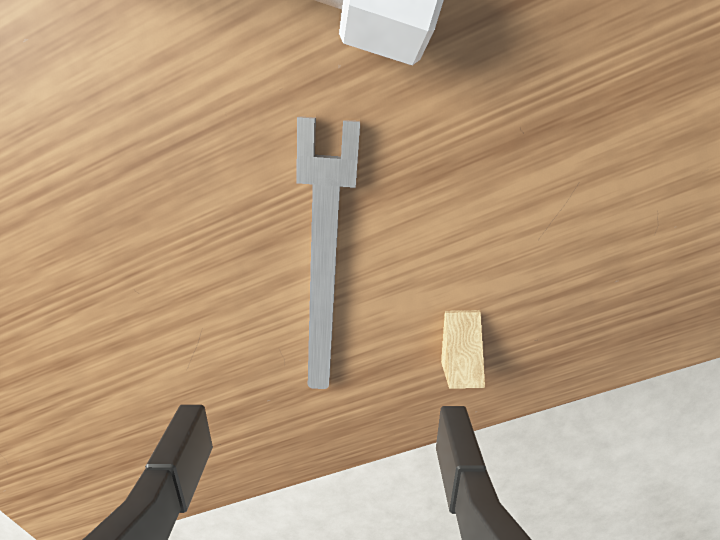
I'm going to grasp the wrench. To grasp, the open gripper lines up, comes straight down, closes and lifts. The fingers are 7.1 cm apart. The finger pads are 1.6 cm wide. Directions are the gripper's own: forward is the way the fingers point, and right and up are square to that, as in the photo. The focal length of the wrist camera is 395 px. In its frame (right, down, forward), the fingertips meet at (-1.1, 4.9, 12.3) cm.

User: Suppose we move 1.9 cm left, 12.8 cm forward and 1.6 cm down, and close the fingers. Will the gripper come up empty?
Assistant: Yes

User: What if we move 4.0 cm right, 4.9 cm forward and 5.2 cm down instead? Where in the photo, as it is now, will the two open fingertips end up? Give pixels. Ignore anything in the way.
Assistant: (344, 429) and (492, 429)

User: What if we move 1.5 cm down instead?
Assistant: (216, 460) and (433, 461)

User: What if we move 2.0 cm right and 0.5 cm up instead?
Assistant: (272, 415) and (503, 416)
